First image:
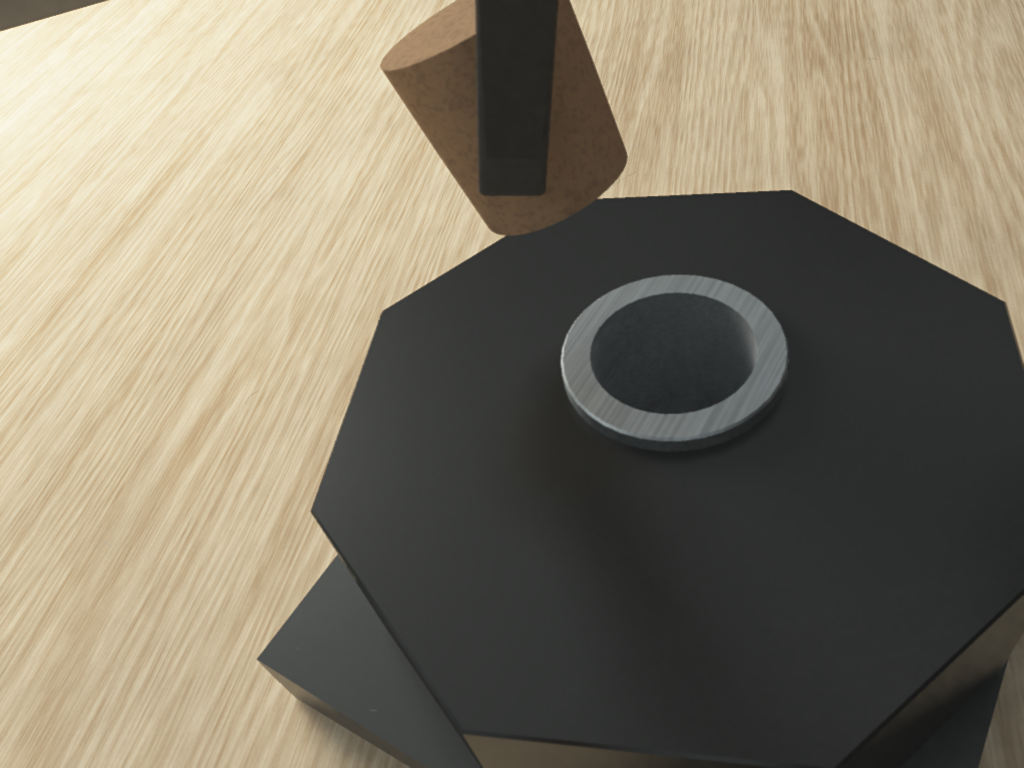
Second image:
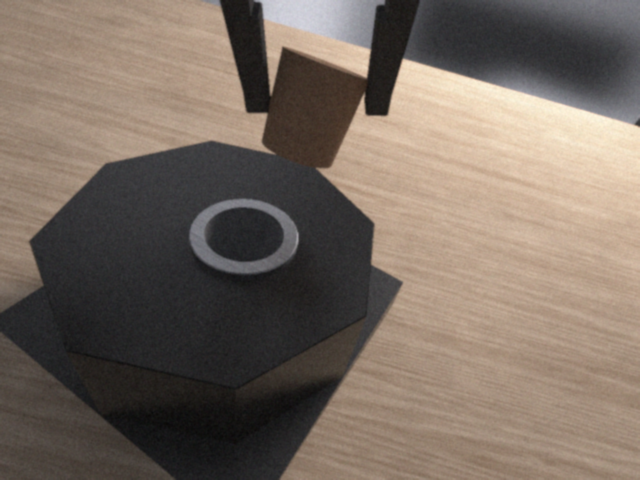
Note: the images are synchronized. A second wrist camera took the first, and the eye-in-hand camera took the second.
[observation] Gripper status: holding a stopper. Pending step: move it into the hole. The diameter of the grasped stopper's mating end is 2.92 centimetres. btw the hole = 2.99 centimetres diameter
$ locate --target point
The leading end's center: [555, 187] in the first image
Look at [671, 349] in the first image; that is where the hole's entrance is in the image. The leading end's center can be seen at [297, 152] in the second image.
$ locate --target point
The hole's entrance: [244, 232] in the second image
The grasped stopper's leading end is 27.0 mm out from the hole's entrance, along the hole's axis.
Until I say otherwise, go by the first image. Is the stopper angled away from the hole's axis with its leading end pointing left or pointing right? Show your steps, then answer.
Leading end at [555, 187]
30 mm back along its center line: [471, 26]
If it were straight, that would be at [527, 22]
The difference has a component of 58.9 px left
At about 6.57 px/mm, that's 58.9 / 6.57 = 9.0 mm
Its tail end leans asin(9.0 / 30) = 17° that way, so its leading end points right
So: right
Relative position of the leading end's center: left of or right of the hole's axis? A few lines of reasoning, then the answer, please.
Leading end at [555, 187], hole at [671, 349]
Gap along the axis ≈ 27.0 mm
Pushed straight in, it lands at [574, 299]
Its miss has a component of 90.7 px left
Scale that way ≈ 5.33 px/mm
Offset = 90.7 / 5.33 = 17.0 mm
So: left
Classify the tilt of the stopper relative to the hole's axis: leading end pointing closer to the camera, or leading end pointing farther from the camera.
closer
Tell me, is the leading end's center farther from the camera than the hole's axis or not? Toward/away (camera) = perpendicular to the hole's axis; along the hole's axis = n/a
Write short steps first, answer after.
The first image: leading end at [555, 187], hole at [671, 349]
The second image: leading end at [297, 152], hole at [244, 232]
Let g be the gap along the axis, d the offset away from the first image's camera, and s the offset to the right in the first image
s ≈ -17.0 mm
In the first image it looks 29.3 mm out along the axis: 0.68 g + 0.73 d + 0.06 s = 29.3
In the second image it looks 18.1 mm across the axis (right is positive): 0.99 d - 0.1 s = 18.1
Solving: g = 26.8 mm, d = 16.6 mm
So: yes
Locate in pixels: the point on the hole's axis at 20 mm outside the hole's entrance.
[667, 267]
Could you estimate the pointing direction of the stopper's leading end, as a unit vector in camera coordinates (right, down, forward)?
[0.46, 0.72, 0.52]
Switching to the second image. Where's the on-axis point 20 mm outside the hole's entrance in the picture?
[246, 191]
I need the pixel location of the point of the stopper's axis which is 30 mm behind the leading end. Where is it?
[325, 69]
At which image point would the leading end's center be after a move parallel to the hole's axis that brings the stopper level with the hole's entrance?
[290, 208]
